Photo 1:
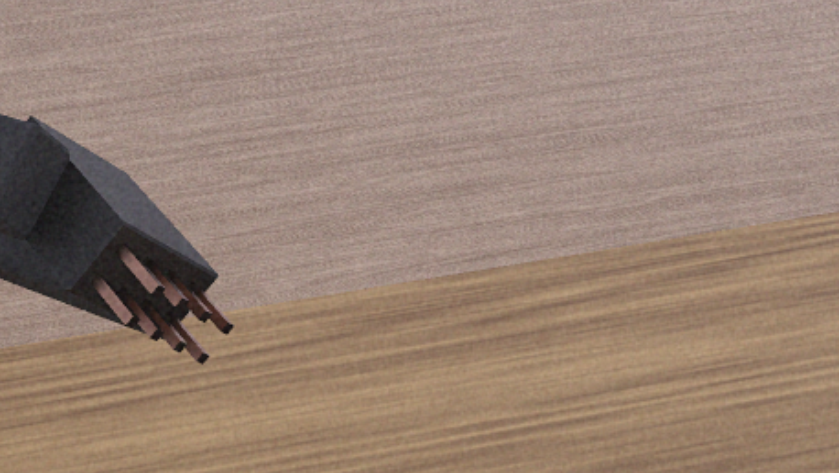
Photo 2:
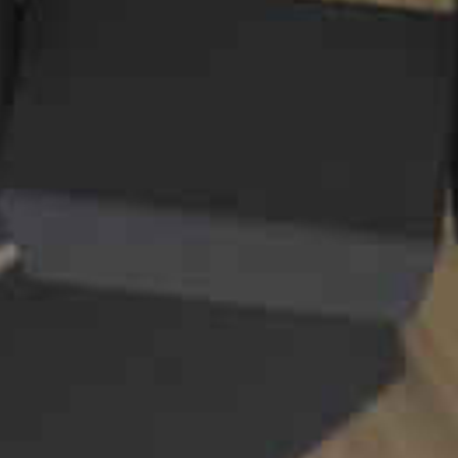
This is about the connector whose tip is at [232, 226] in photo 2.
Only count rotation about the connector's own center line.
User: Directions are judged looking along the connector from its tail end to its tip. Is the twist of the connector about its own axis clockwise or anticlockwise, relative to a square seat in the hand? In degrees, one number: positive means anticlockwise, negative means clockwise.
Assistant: -7
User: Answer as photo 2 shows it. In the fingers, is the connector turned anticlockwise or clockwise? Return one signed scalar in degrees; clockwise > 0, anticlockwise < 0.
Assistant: 7
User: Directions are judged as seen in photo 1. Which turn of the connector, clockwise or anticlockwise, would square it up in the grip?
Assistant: Clockwise
